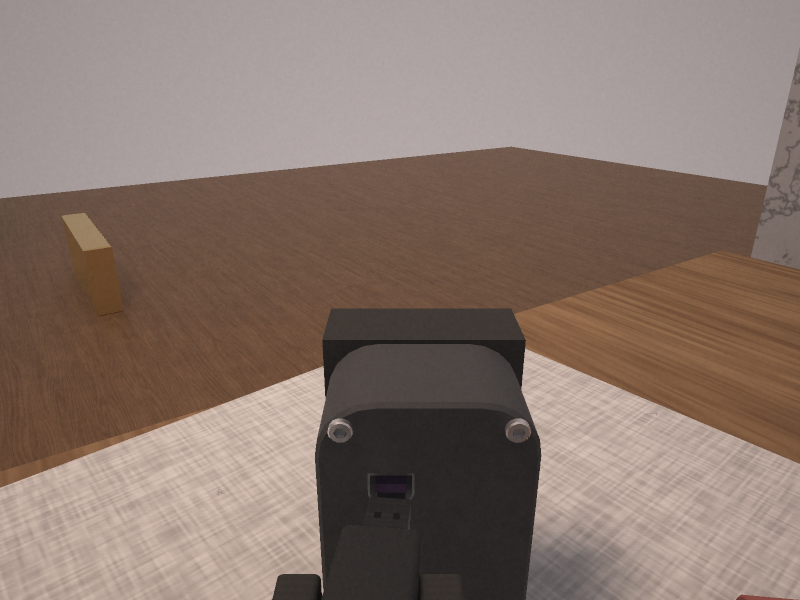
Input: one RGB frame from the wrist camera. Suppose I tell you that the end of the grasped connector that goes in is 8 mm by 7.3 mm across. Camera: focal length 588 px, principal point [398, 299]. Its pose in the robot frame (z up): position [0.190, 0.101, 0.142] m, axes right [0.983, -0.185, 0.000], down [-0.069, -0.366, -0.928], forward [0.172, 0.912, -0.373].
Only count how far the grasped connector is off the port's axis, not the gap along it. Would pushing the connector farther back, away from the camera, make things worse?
Yes
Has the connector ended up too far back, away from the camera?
Yes
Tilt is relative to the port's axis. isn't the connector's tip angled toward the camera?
no
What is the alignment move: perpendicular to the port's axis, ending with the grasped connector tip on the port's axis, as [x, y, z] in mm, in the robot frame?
[0.0, 0.0, 0.7]
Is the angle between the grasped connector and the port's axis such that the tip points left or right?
Right
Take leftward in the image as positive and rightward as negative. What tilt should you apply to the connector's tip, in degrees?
6.2°
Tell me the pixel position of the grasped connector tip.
[390, 513]
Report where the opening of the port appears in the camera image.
[391, 490]
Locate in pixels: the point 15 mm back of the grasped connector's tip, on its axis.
[380, 568]
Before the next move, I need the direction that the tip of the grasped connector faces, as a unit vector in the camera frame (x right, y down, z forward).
[0.11, -0.27, 0.96]
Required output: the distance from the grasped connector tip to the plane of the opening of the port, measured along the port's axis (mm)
5.7
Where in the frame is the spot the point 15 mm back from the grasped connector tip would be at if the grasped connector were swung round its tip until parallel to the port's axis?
[389, 575]
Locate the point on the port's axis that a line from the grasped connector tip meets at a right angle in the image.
[390, 510]
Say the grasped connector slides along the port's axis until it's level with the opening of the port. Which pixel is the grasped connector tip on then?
[391, 493]
